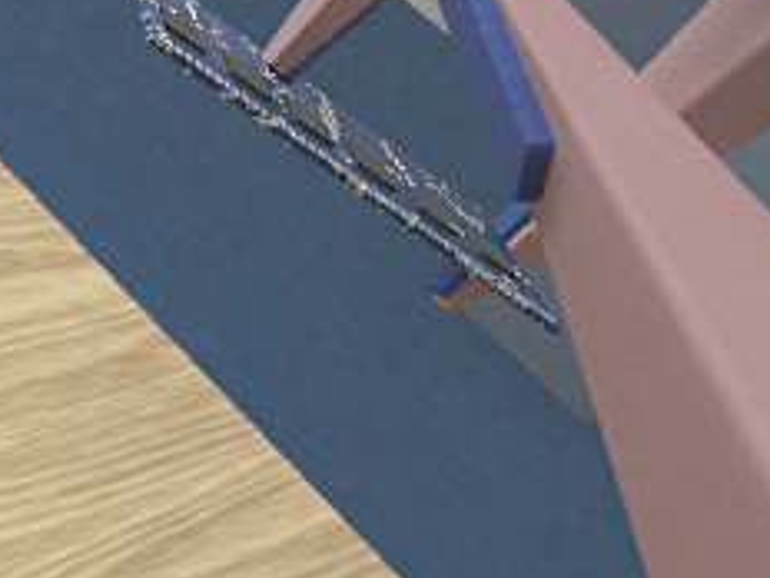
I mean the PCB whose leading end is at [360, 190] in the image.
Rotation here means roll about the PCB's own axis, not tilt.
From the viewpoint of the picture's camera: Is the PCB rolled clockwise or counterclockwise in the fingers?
Counterclockwise
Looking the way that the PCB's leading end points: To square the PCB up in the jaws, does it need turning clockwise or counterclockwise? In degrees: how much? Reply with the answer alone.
17° counterclockwise
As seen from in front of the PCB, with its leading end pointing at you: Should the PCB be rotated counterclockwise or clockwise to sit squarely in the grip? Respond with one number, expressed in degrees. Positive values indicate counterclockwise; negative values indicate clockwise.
-17
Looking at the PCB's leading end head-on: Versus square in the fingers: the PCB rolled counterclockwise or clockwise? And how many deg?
17° counterclockwise
